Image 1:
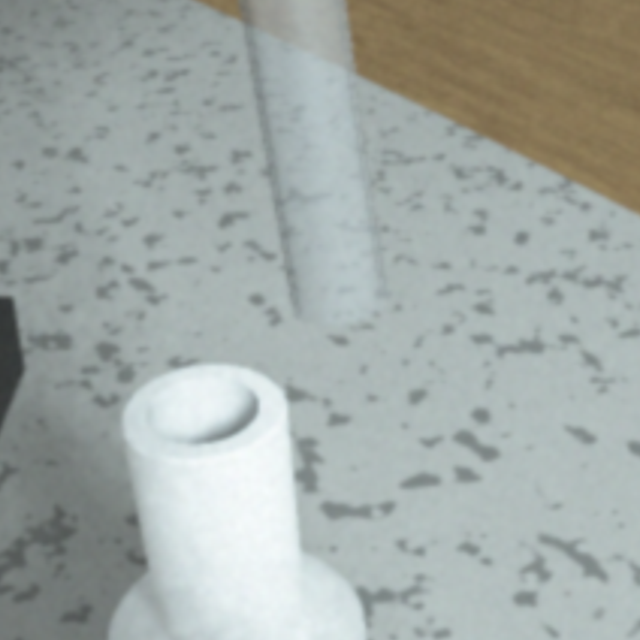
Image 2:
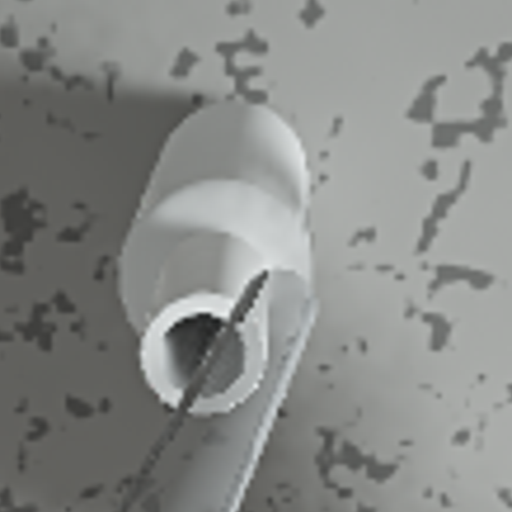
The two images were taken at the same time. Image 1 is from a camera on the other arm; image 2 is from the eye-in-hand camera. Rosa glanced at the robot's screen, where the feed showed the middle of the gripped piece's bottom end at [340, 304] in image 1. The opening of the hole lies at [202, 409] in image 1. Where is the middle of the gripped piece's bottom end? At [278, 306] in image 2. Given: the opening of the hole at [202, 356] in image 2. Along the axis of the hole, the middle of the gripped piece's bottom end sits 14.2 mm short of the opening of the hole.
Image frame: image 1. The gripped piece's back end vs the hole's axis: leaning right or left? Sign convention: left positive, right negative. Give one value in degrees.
5

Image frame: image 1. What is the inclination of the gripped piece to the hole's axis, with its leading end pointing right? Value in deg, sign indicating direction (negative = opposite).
5

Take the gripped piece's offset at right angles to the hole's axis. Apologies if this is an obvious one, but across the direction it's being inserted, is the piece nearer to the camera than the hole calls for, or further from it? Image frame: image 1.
nearer

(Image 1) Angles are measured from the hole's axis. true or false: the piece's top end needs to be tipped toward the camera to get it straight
true

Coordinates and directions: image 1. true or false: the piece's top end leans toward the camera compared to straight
false

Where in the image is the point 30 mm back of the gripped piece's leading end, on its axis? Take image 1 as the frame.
[294, 19]

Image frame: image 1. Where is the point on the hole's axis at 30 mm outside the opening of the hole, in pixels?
[170, 164]

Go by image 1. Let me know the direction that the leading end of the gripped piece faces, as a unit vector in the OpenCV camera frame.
[0.14, 0.89, 0.44]

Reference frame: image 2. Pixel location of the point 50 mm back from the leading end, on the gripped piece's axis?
[187, 492]

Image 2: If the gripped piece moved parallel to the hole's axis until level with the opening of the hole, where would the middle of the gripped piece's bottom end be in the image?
[278, 271]

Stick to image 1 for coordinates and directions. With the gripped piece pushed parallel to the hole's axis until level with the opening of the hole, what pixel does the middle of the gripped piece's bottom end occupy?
[347, 416]

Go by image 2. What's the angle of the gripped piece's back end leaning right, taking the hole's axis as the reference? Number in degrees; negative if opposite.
-9

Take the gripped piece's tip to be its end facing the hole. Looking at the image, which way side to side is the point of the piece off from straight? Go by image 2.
Right
